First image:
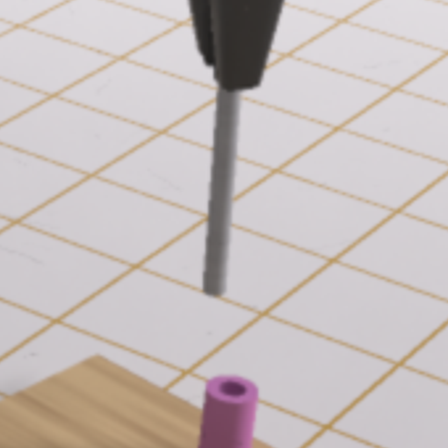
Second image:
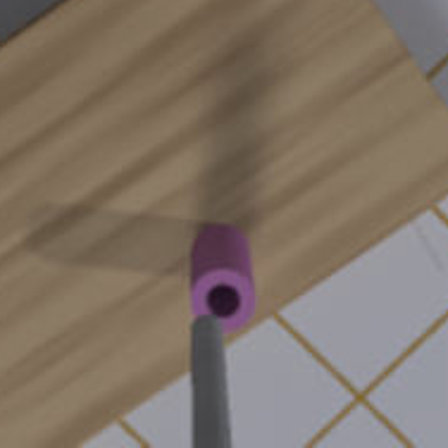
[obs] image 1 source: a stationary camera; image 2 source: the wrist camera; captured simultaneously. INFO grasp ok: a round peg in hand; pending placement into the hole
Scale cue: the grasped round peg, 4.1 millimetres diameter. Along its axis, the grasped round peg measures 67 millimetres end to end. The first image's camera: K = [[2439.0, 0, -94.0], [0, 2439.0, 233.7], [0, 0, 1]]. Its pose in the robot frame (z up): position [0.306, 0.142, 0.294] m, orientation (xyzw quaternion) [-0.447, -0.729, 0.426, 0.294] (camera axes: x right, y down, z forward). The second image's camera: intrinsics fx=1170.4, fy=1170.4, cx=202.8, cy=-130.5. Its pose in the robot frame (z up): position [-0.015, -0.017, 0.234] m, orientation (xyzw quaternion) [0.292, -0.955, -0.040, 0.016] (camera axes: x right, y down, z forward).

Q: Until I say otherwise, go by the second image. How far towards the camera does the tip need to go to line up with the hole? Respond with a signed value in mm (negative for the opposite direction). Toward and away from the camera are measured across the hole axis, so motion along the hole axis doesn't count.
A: -6
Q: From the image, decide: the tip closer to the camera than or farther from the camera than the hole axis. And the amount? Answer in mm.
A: closer, 6 mm
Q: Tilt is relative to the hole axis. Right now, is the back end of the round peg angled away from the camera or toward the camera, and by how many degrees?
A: Toward the camera, 2 degrees
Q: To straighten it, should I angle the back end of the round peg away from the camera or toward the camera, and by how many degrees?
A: Away from the camera, 2 degrees
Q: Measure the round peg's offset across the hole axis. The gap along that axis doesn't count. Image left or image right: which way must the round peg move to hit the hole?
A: Image right
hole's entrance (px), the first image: (232, 388)
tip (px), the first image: (214, 292)
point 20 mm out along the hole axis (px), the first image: (244, 290)
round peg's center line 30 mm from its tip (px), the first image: (226, 135)
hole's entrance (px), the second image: (223, 301)
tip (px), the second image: (206, 329)
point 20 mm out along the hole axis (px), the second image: (226, 371)
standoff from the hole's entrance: 21 mm
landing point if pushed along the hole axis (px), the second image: (205, 258)
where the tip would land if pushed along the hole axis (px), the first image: (201, 397)
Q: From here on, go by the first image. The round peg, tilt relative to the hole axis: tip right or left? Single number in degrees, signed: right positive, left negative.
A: 2
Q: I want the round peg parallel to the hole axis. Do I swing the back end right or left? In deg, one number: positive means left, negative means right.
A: -2
